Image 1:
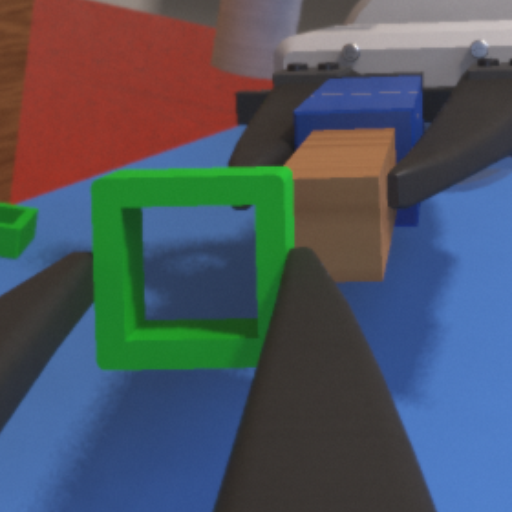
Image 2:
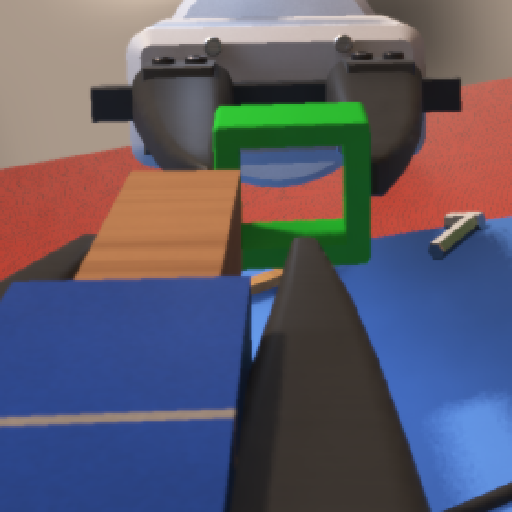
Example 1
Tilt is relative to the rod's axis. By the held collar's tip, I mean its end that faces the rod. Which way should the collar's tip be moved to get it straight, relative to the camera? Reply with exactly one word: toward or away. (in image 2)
toward
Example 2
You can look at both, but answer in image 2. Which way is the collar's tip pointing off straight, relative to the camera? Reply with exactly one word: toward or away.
away
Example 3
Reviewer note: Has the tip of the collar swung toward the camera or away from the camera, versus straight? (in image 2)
The tip has swung 4° away from the camera.
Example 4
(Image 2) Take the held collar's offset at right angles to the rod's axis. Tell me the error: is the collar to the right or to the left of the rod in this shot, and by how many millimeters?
To the right, 14.9 millimeters
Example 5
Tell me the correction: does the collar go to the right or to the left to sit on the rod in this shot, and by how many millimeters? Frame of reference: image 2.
To the left, 14.9 millimeters
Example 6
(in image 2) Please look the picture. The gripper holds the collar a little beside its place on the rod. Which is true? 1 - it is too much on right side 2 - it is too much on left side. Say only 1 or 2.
1
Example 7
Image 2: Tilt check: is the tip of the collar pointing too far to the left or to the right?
right
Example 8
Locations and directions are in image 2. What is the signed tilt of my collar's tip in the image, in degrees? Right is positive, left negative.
3°
